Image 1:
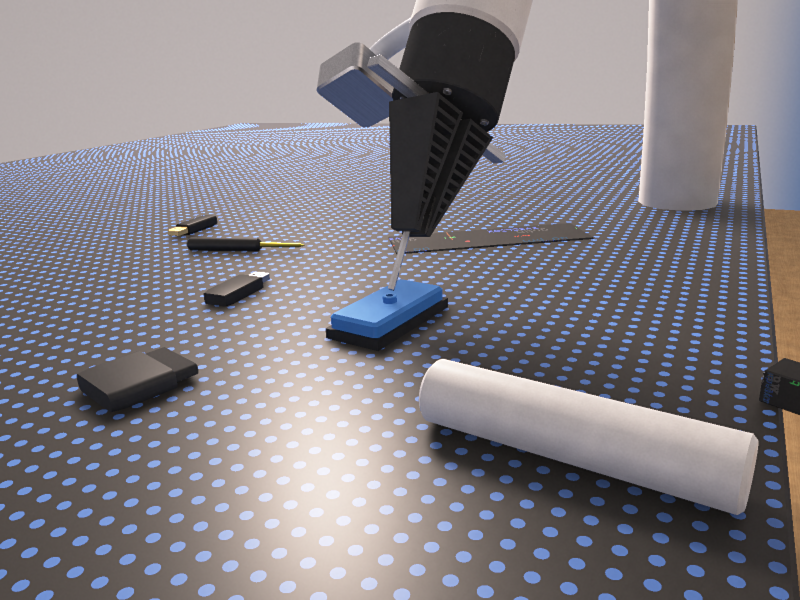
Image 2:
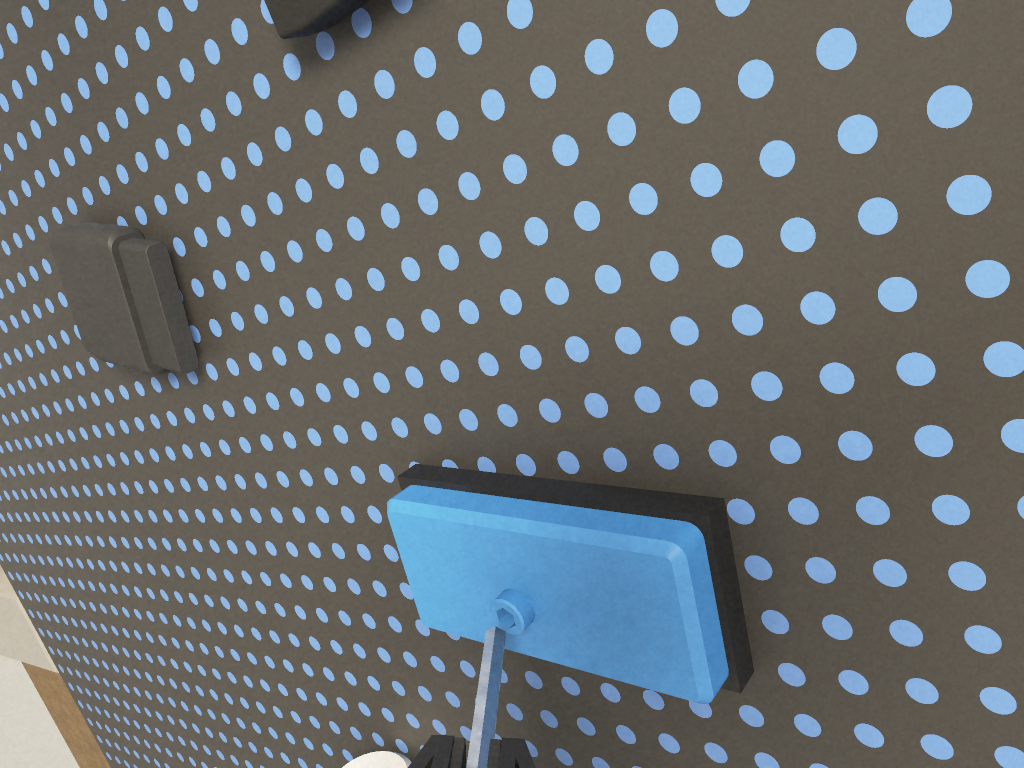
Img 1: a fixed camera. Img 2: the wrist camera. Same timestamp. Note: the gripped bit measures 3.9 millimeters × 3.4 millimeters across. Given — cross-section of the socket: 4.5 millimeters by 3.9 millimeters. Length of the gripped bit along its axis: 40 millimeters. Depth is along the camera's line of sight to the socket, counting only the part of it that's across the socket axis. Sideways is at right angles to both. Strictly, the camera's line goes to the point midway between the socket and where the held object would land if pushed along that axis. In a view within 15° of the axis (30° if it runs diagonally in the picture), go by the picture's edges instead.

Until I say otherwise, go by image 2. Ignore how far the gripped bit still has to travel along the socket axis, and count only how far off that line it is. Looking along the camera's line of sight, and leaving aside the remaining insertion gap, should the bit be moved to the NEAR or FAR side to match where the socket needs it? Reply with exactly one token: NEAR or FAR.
NEAR
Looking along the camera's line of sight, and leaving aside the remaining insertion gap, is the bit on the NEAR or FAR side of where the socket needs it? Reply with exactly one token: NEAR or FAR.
FAR
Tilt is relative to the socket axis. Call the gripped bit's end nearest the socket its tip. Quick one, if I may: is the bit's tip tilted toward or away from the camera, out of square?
Away
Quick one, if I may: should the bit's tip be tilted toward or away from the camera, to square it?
Toward
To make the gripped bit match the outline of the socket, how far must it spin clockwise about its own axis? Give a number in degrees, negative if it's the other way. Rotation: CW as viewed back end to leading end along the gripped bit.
-13
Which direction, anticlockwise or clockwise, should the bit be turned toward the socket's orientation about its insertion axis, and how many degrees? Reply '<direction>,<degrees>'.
anticlockwise,13
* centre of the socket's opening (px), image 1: (389, 295)
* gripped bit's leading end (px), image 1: (391, 289)
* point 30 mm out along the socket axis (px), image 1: (386, 242)
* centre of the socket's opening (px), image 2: (505, 618)
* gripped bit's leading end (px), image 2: (495, 634)
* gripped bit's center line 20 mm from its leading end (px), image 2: (486, 709)
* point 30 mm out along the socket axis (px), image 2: (392, 729)
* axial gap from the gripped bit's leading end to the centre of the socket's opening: 3.4 mm
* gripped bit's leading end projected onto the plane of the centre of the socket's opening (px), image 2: (506, 623)
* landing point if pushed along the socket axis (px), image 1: (391, 295)
